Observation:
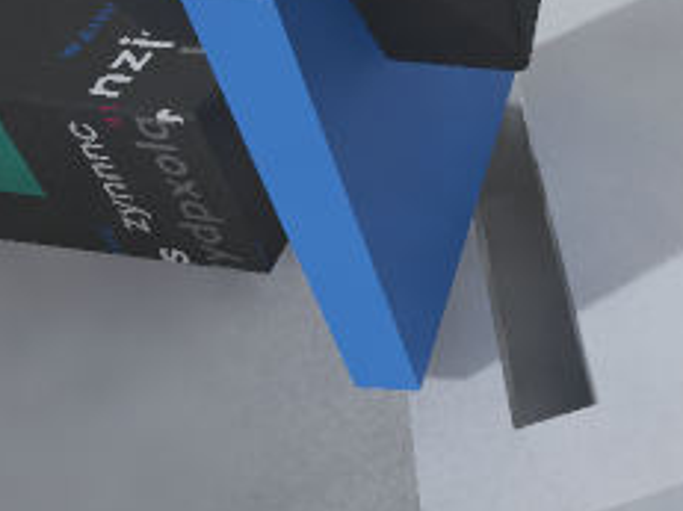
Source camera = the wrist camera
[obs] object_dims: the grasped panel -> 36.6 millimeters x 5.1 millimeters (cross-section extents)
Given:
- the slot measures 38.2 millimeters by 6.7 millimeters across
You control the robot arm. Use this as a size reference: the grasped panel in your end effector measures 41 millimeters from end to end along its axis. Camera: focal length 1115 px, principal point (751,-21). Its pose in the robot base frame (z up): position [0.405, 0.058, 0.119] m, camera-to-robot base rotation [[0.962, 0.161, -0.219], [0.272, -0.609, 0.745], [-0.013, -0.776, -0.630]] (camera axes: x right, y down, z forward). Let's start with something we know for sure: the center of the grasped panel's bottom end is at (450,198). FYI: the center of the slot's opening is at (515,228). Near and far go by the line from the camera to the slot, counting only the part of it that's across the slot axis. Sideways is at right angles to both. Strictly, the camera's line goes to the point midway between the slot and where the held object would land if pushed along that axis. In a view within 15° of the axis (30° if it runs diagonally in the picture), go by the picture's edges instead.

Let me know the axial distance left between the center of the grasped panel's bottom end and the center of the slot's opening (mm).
2.4 mm
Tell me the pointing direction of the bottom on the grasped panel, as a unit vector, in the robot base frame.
[-0.03, 0.03, -1.00]
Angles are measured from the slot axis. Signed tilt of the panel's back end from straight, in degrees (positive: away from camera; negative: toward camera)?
-2°
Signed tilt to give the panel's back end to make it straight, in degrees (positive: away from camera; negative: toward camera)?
+2°
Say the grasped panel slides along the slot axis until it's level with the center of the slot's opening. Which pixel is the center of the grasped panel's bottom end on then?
(455,216)
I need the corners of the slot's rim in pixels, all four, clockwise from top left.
(450,94), (516,78), (599,403), (513,430)
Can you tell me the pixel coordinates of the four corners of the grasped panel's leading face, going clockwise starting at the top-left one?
(472,52), (521,54), (420,392), (355,388)
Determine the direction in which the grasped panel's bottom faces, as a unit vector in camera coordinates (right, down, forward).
[0.00, 0.75, 0.66]
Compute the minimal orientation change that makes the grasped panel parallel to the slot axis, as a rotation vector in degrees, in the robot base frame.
[-2, -2, 0]
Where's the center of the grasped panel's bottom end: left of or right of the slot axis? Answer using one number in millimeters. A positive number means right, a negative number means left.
-4.8
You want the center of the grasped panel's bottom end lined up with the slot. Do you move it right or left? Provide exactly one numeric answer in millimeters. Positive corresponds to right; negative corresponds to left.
4.8
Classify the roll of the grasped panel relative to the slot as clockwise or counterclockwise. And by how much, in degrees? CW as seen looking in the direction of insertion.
Clockwise, 22°
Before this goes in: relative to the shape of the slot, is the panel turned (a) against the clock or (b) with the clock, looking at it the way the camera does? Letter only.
b
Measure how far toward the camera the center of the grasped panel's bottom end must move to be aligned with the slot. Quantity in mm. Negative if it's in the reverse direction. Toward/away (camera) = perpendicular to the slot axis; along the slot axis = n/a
3.4
